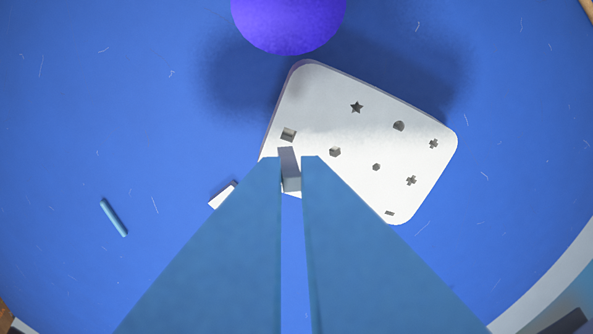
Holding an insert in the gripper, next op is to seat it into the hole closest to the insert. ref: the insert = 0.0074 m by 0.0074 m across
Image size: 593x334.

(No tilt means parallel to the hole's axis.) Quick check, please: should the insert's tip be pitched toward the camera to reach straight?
No

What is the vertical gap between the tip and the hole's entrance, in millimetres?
24.7

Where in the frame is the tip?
(284, 153)

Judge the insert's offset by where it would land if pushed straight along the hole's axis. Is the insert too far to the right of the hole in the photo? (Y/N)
N

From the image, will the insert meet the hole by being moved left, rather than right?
No

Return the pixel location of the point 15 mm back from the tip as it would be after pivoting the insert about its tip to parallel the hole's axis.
(284, 168)

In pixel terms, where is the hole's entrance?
(288, 135)

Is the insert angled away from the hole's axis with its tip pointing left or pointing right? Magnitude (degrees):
7° left

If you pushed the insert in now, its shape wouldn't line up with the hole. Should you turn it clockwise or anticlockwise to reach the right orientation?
Turn it clockwise.

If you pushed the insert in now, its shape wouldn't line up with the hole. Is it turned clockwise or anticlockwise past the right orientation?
It's turned anticlockwise past it.

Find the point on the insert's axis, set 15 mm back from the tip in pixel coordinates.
(288, 169)

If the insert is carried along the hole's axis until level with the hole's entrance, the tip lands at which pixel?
(285, 134)

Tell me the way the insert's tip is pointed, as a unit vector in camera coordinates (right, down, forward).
[-0.15, -0.52, 0.84]

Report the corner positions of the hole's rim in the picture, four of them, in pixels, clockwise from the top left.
(284, 126), (297, 131), (292, 143), (279, 138)

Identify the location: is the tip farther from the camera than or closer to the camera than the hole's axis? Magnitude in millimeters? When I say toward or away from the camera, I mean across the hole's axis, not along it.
0.6 mm closer
